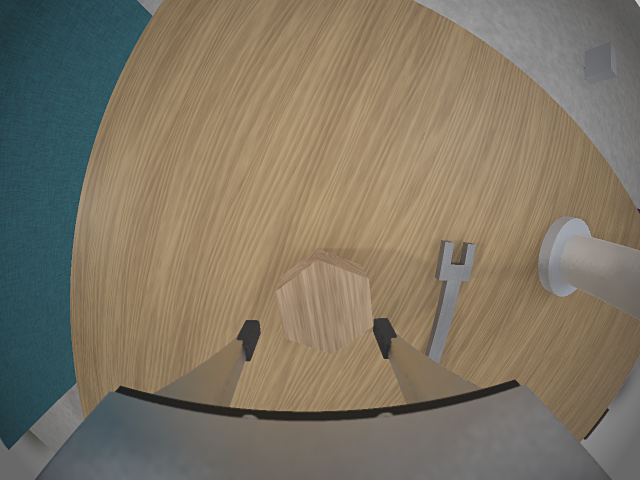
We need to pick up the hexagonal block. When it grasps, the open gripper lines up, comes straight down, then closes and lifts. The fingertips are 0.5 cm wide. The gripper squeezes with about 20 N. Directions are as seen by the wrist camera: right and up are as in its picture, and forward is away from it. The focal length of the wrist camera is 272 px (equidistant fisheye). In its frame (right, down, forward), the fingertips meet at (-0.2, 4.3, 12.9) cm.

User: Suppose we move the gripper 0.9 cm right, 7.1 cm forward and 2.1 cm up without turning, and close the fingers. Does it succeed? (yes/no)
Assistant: no
